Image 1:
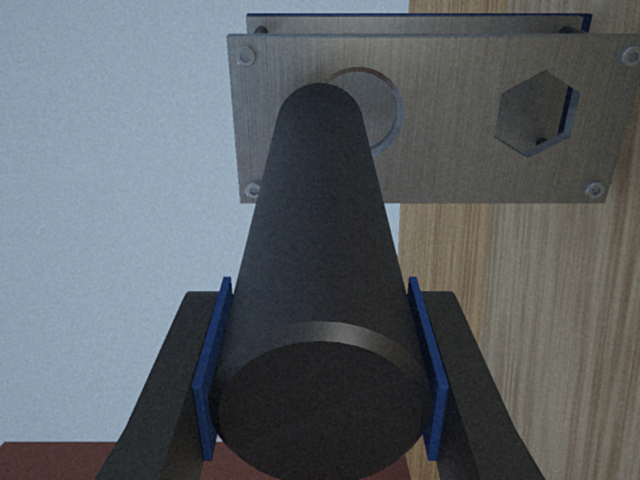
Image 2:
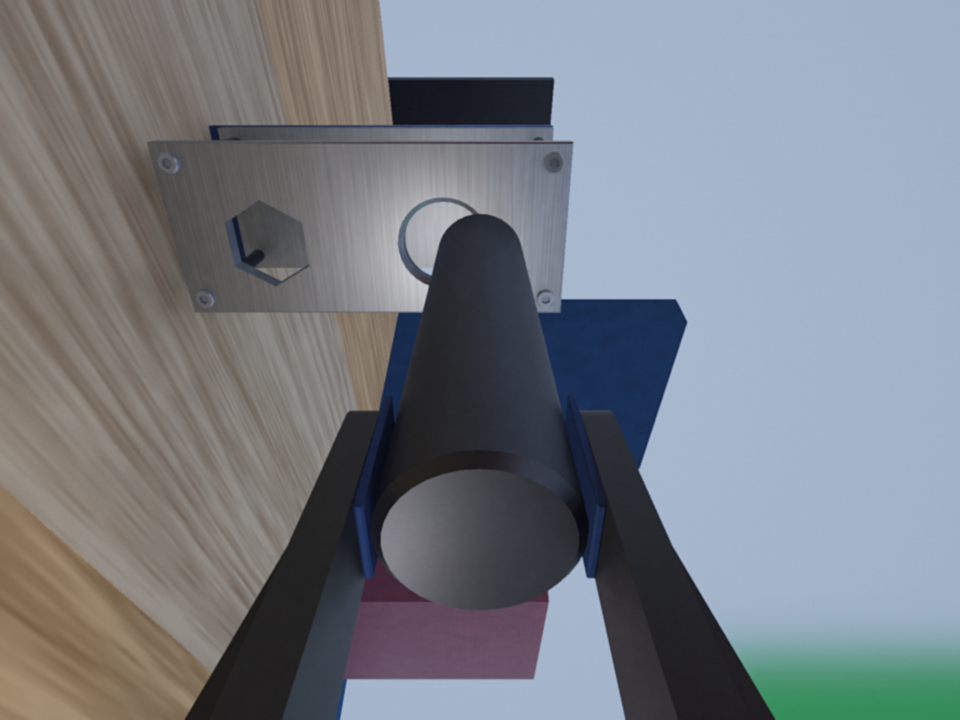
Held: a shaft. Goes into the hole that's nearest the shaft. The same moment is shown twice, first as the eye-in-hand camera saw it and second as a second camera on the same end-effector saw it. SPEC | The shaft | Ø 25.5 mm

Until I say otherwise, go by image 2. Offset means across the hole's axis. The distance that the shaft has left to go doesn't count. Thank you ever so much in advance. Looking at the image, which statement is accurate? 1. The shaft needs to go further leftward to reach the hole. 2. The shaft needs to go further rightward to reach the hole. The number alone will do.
1
